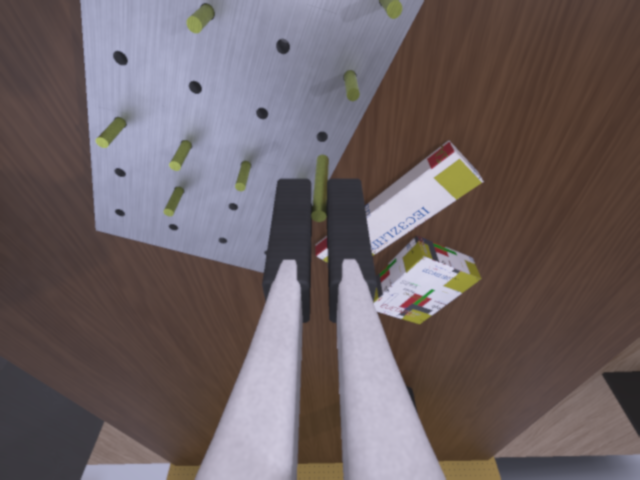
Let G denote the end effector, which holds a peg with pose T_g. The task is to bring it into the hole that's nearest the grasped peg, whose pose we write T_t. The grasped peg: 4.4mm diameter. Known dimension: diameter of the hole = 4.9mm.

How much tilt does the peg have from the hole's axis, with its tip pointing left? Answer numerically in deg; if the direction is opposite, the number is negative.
-2.8

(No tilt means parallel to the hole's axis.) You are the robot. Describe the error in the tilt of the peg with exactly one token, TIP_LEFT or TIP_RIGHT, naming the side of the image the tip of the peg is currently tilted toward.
TIP_RIGHT

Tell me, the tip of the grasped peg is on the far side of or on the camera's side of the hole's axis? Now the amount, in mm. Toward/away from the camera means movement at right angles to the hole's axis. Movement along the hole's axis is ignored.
4.7 mm to the camera's side

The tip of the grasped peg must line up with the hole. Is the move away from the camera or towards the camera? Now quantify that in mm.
4.7 mm away

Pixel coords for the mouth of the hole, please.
(322, 136)

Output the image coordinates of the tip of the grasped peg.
(322, 159)

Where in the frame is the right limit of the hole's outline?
(328, 136)

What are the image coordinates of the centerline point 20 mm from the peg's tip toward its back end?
(320, 194)

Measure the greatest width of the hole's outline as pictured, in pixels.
12

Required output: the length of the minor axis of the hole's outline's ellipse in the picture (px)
11

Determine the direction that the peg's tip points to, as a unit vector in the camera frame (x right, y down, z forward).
[0.04, -0.71, 0.70]

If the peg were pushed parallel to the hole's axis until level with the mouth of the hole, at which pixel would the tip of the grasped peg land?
(322, 126)
